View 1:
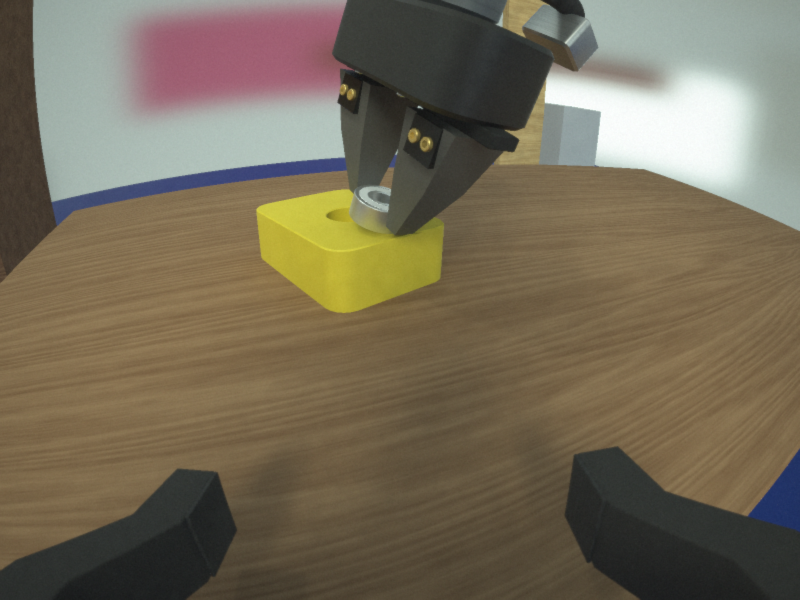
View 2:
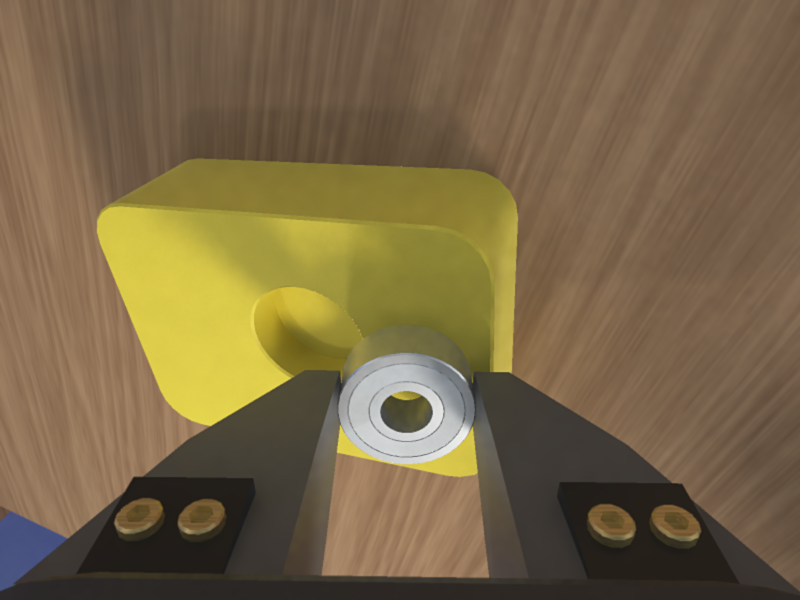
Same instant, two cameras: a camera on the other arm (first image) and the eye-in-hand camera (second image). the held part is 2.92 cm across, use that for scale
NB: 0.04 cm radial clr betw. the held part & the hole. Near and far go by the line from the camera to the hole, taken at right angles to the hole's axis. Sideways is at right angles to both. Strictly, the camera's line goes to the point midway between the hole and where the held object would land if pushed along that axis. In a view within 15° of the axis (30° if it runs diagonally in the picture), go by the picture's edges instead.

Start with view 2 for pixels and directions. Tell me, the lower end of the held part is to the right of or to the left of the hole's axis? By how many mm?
Right, 25.1 mm

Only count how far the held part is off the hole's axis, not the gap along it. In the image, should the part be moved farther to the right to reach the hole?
No

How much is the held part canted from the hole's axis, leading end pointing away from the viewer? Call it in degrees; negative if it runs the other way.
14

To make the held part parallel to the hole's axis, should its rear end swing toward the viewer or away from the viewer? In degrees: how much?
Away, 14 degrees

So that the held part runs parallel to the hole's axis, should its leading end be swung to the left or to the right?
Right

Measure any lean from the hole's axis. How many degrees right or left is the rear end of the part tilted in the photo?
12° right.
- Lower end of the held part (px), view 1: x=377, y=217
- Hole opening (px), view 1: x=352, y=213
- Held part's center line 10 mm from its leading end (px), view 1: x=382, y=200
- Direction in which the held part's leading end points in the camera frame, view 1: [-0.30, 0.75, 0.60]
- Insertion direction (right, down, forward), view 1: [-0.02, 0.88, 0.48]
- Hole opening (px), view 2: x=306, y=340
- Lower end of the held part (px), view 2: x=406, y=380
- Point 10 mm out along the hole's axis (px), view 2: x=287, y=365
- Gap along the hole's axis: 4.8 mm
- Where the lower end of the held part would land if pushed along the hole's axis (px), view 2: x=413, y=366
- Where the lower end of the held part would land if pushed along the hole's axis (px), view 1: x=376, y=227

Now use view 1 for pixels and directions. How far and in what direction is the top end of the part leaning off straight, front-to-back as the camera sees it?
11° toward the camera

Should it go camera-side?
No.

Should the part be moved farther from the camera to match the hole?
Yes
